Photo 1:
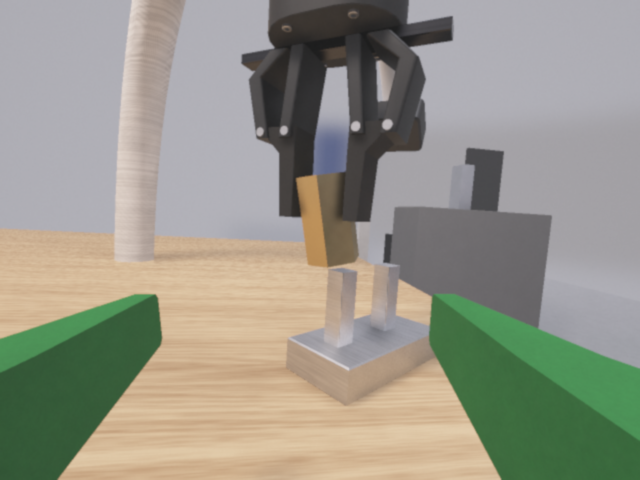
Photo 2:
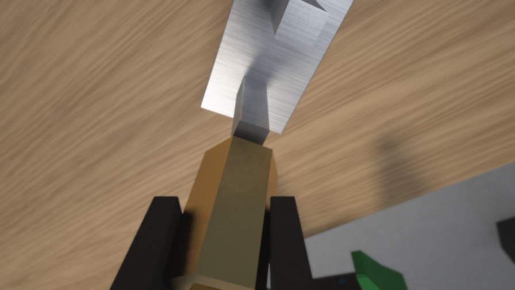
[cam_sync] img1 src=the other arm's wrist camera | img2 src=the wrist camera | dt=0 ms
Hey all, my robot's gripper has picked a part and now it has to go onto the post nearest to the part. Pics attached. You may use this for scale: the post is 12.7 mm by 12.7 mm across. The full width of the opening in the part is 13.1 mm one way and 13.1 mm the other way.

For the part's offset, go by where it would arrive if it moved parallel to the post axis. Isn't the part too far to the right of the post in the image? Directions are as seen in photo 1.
No
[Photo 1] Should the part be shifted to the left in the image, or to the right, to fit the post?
It should be shifted to the right.
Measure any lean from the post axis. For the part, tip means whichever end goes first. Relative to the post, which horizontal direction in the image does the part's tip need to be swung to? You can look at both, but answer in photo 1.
Left
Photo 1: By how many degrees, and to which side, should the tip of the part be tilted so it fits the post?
10° to the left
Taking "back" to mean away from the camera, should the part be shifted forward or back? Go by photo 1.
back
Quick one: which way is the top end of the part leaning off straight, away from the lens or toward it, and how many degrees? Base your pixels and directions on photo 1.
Toward the lens, 5°
